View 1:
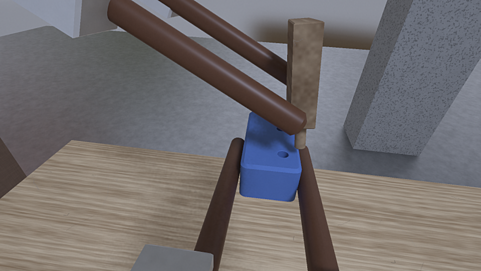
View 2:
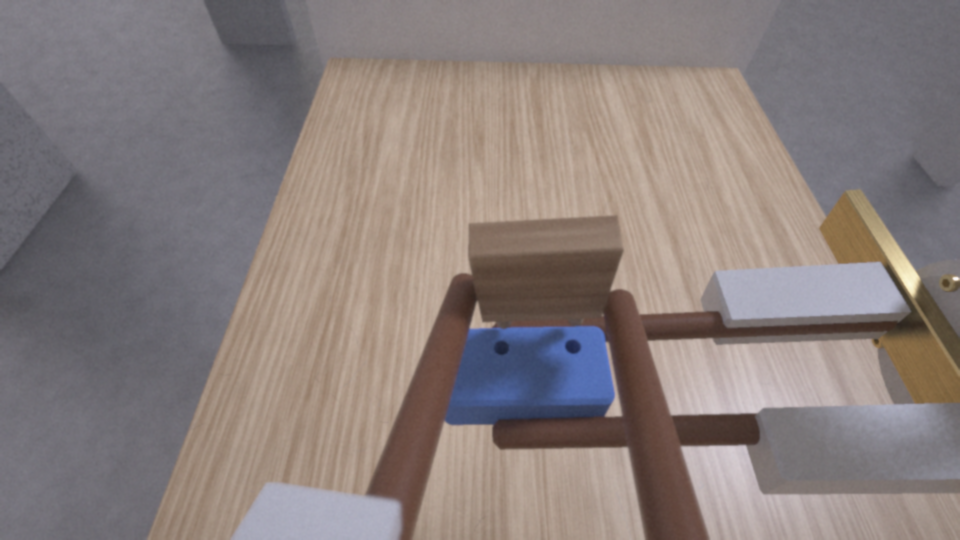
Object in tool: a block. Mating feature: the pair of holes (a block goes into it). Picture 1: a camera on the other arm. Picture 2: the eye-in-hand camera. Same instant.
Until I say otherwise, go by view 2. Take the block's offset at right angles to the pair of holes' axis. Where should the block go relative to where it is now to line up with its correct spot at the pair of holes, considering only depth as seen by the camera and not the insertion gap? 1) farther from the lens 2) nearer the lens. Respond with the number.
2

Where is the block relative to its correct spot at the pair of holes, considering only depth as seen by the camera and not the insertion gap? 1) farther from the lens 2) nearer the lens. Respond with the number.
1

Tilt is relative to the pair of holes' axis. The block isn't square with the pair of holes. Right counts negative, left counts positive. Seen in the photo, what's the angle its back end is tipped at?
2°

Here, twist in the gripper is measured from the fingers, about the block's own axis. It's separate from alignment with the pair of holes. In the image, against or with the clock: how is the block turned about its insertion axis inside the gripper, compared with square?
against the clock

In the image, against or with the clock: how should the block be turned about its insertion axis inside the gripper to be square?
with the clock

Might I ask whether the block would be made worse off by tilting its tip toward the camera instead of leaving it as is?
No
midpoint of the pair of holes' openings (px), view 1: (282, 140)
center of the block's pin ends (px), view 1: (297, 135)
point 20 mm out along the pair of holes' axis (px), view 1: (288, 99)
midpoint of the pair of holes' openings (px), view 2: (537, 346)
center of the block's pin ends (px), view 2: (539, 321)
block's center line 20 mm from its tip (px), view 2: (540, 291)
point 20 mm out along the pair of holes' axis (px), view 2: (543, 311)
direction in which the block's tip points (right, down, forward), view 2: [0.09, 0.49, 0.87]
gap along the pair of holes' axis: 3.9 mm
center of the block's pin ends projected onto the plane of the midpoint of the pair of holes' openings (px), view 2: (538, 328)
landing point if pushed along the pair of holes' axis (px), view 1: (295, 142)
